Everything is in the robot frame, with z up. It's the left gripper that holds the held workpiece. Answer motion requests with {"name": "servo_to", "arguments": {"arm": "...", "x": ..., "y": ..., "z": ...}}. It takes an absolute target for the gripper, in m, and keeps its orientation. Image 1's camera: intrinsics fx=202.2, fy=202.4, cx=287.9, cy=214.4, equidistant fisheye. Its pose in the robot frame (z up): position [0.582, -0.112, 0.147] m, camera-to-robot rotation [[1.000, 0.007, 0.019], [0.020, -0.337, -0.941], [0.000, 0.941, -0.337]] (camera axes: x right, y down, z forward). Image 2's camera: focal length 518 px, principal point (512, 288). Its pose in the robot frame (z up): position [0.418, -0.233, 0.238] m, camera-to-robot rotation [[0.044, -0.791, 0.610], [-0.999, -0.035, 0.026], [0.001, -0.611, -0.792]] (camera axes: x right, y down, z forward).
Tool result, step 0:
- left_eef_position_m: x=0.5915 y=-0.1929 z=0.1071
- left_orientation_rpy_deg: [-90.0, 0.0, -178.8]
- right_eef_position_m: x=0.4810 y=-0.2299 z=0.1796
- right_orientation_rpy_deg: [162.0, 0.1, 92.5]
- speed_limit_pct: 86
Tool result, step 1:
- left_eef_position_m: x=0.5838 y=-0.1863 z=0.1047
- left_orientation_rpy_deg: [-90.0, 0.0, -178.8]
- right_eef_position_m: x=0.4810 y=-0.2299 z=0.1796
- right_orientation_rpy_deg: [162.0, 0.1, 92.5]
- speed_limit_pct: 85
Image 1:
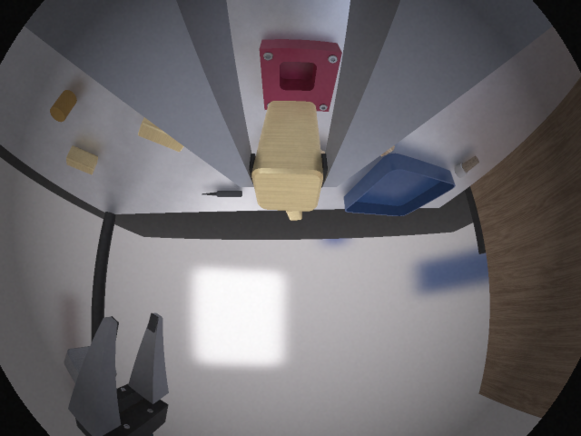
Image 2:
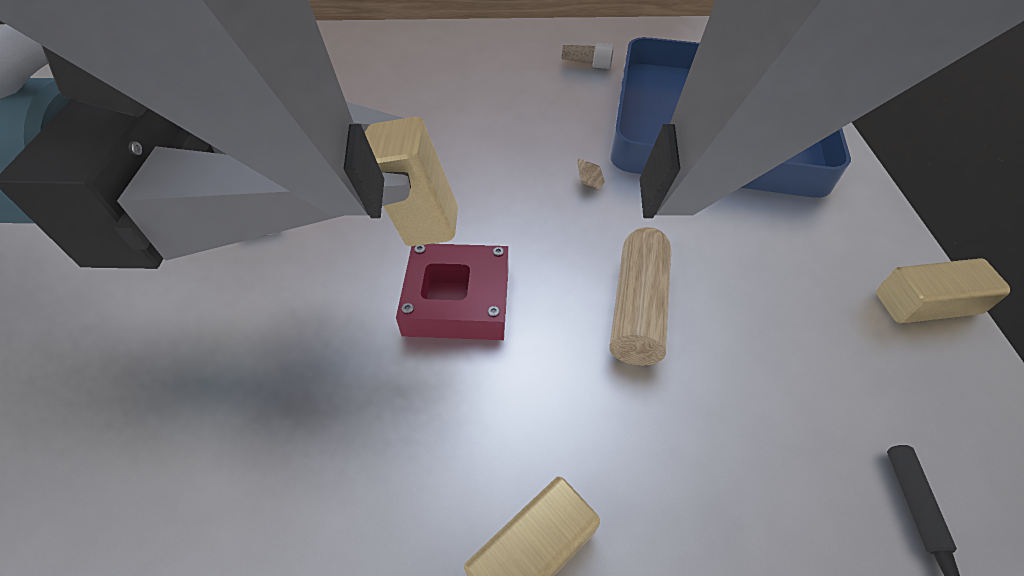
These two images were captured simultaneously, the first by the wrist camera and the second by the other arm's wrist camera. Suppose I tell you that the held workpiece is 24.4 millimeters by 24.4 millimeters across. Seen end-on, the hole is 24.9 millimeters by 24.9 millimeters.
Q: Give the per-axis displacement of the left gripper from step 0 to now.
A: x=-0.0077 y=0.0066 z=-0.0024
